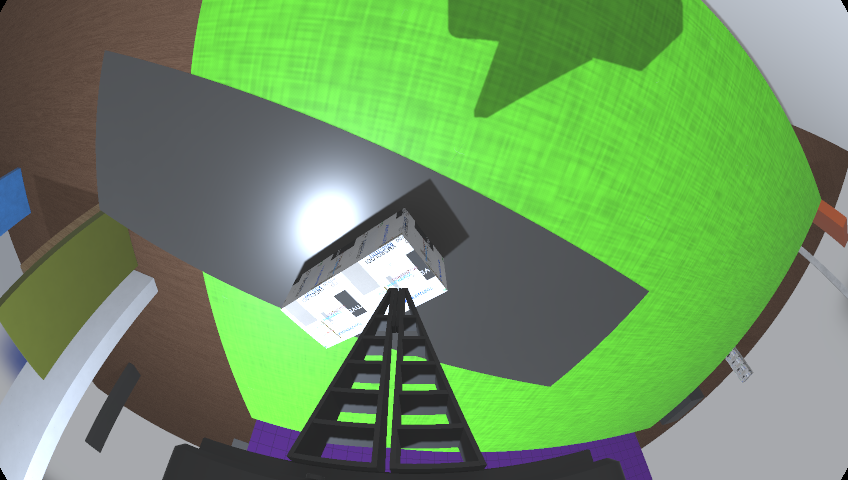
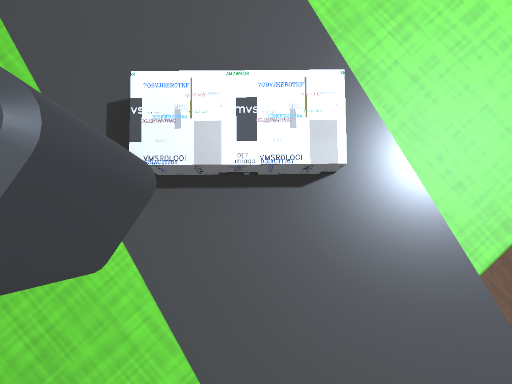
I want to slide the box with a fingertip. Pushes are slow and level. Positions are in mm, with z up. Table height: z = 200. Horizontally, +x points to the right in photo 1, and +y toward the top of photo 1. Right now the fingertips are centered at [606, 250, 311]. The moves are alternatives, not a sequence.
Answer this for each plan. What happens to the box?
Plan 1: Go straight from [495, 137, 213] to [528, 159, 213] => It slides along with almost no turn.
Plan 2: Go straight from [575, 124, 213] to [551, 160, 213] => It slides, and turns clockwise by about 20° (seen from above).
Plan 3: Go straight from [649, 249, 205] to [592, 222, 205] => It slides, and turns counterclockwise by about 10° (seen from above).
